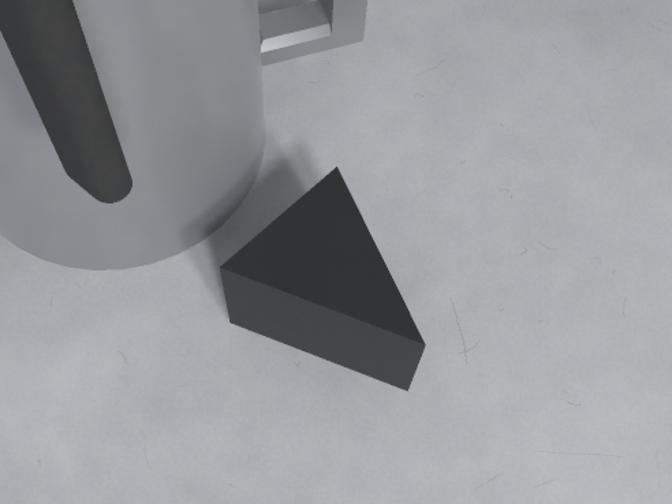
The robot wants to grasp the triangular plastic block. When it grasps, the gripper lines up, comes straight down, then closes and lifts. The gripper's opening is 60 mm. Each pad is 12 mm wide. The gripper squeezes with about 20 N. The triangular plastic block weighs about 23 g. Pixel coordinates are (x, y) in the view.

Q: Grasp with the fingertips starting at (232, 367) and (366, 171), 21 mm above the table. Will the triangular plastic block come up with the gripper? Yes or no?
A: Yes
